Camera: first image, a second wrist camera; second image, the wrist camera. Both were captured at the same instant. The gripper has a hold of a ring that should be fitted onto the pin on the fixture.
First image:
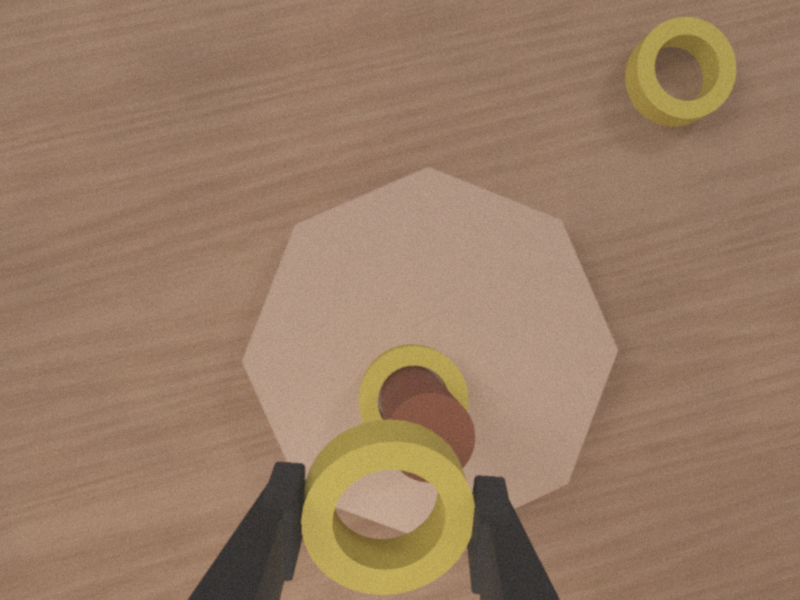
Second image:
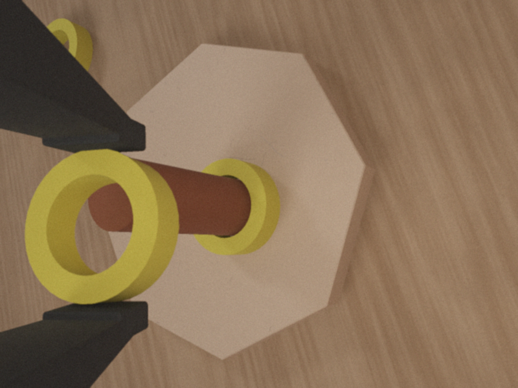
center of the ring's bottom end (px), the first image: [385, 493]
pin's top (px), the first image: [430, 437]
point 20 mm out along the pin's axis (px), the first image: [440, 459]
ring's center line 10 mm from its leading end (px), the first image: [389, 519]
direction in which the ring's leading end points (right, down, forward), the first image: [-0.10, -0.25, 0.96]
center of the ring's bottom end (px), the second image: [114, 228]
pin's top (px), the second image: [113, 193]
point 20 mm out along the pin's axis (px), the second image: [51, 185]
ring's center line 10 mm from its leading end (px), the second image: [90, 224]
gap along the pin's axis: 9.2 mm
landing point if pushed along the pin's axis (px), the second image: [140, 229]
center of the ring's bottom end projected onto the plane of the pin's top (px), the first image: [384, 481]

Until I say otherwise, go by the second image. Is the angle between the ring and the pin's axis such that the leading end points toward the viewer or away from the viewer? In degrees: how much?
away, 14 deg

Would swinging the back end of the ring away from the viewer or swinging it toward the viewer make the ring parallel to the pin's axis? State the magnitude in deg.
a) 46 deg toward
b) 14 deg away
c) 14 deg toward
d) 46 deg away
b

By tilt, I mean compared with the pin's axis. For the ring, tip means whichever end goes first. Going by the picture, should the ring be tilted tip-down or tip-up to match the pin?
tip-up

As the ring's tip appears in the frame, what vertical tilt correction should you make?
Tip tilted up

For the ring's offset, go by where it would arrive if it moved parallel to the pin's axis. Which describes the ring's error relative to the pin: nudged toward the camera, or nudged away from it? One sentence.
It's nudged toward the camera.

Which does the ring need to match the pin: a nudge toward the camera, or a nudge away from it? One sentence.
It needs a nudge away from the camera.

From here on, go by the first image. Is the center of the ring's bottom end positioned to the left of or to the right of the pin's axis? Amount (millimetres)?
left, 13.6 mm
